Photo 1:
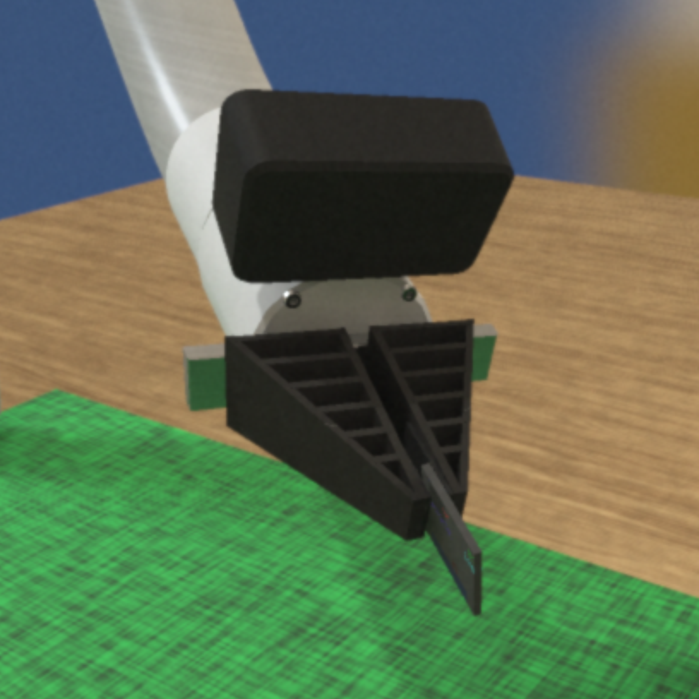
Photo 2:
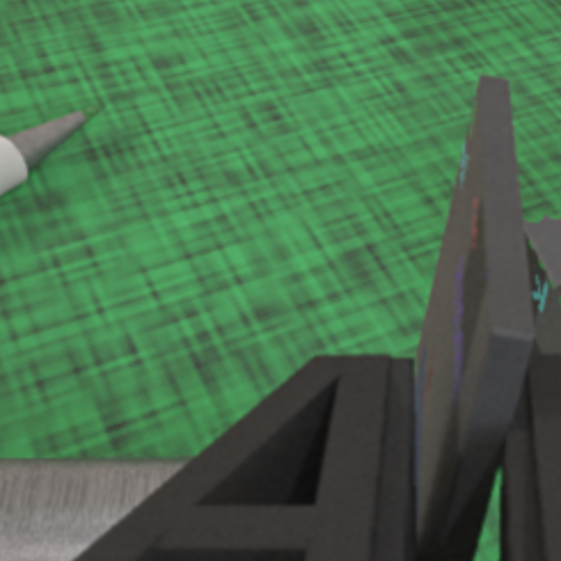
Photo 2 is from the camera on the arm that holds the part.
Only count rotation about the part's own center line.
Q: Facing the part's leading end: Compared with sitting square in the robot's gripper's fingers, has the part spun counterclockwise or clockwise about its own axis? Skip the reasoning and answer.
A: counterclockwise

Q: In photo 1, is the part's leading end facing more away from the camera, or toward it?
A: toward

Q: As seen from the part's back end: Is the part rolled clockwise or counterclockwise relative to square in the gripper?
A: clockwise

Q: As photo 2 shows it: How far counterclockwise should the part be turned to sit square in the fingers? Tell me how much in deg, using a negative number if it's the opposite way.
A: 11.6

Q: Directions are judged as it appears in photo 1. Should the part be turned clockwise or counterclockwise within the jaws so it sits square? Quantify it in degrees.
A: 11.6° clockwise
